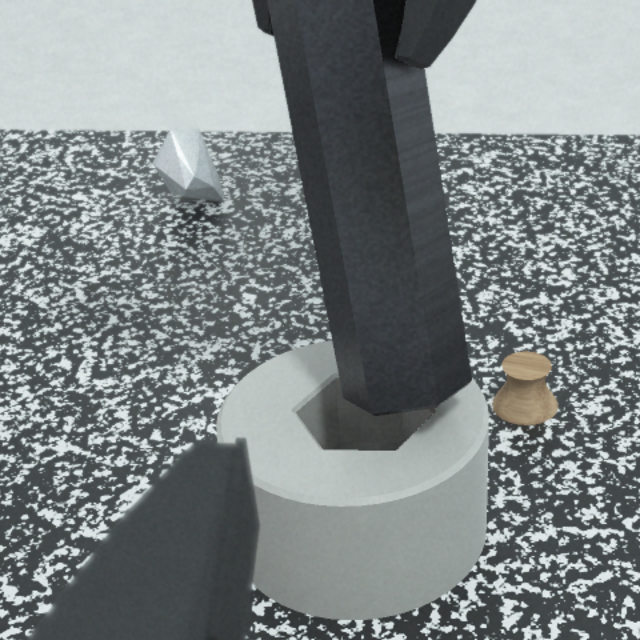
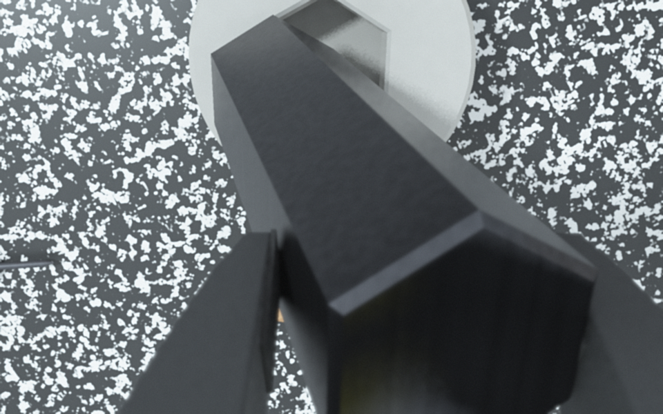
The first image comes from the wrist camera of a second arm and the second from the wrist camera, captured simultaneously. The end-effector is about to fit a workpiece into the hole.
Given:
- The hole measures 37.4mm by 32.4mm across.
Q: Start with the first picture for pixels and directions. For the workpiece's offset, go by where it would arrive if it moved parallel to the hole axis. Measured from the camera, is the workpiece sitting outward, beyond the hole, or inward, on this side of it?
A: Inward

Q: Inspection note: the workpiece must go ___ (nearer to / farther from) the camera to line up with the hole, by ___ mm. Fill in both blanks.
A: Farther from, 3 mm

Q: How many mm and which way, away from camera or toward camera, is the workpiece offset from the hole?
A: 3 mm toward the camera.

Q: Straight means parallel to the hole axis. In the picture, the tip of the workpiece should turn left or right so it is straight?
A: left

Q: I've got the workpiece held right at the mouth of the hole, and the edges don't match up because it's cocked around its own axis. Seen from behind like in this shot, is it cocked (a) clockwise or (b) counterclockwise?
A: b

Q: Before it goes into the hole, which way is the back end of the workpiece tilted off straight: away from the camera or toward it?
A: The back end is tilted 17.1° away from the camera.

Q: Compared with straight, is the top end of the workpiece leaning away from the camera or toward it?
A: Away

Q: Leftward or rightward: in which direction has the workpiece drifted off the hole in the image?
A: Rightward

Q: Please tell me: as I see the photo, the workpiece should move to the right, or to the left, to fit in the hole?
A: To the left
